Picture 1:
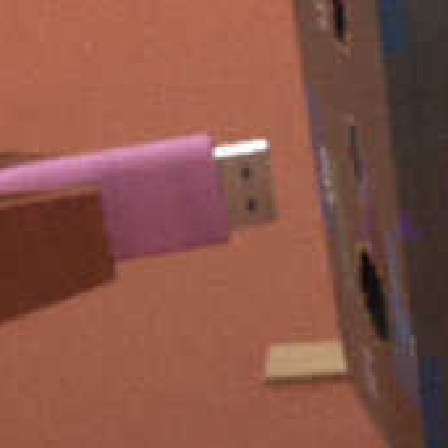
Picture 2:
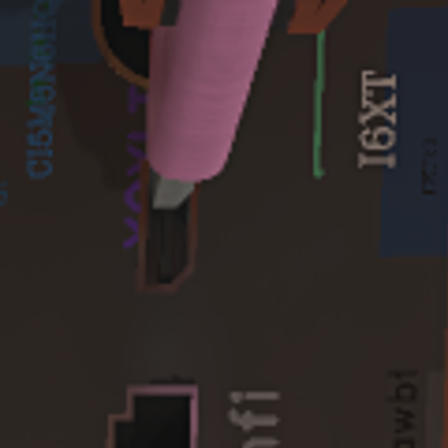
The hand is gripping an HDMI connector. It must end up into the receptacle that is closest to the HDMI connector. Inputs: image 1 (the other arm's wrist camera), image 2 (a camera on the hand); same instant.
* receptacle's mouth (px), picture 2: [168, 225]
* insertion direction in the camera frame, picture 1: [0.94, -0.26, 0.21]
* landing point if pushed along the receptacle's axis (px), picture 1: [356, 161]
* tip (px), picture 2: [174, 146]
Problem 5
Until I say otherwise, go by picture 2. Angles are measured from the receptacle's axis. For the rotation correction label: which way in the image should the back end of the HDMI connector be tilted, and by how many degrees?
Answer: Left, 6.2°
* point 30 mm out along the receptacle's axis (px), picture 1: [191, 198]
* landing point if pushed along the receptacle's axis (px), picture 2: [168, 225]
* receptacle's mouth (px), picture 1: [356, 161]
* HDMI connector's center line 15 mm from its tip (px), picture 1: [186, 194]
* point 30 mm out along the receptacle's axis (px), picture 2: [182, 61]
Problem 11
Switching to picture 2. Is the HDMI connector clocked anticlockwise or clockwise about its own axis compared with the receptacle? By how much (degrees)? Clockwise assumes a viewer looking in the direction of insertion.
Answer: 0.0°
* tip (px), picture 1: [271, 180]
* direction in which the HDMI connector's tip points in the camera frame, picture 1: [0.97, -0.20, 0.13]
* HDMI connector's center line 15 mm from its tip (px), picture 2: [198, 57]
